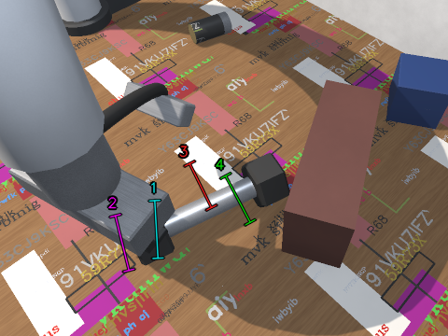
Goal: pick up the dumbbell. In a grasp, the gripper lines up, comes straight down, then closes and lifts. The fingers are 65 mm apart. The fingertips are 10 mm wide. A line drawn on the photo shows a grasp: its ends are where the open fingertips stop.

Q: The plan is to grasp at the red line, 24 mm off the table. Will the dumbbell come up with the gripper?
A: No.
